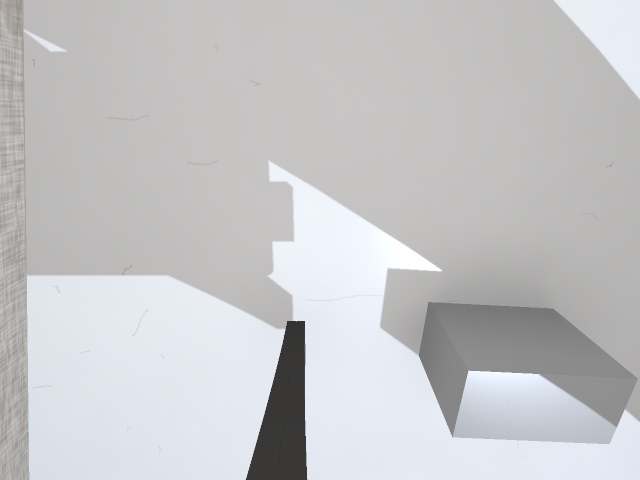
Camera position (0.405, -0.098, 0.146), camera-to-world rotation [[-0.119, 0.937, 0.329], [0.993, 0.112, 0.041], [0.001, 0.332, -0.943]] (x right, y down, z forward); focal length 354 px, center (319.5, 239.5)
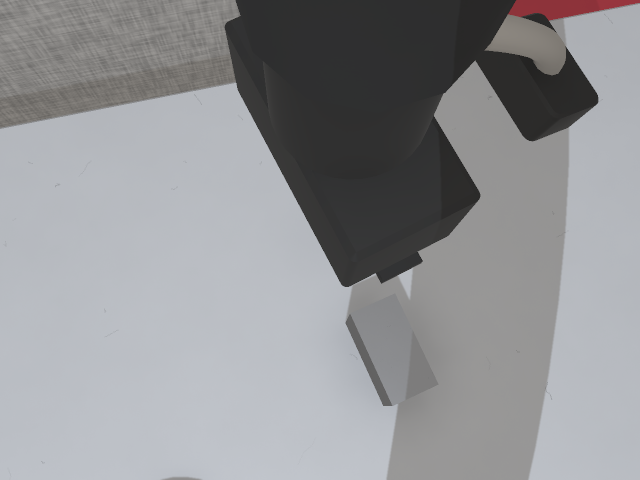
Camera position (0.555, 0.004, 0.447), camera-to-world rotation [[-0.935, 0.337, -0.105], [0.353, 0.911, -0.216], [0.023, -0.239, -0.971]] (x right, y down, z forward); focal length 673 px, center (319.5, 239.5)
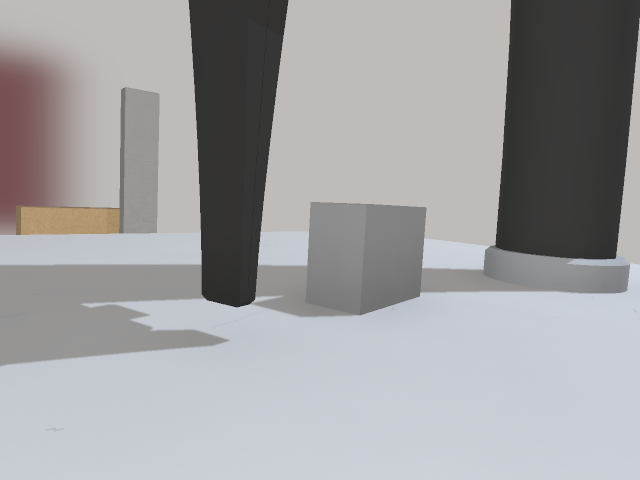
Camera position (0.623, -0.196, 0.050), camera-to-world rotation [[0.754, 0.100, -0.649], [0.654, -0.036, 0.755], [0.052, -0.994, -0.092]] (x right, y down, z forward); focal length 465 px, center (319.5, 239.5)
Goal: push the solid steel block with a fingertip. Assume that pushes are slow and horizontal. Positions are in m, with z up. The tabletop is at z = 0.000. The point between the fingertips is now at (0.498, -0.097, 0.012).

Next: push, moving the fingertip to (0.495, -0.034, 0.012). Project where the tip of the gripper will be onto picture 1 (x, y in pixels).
(438, 344)

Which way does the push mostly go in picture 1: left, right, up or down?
right

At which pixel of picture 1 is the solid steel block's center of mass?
(508, 365)

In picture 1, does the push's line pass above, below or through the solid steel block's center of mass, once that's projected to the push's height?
Through it

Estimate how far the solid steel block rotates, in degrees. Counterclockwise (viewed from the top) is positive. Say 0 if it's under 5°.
0

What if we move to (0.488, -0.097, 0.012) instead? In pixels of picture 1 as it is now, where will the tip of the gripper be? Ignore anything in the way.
(298, 317)

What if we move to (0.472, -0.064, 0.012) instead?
(380, 291)

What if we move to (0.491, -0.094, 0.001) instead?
(306, 310)
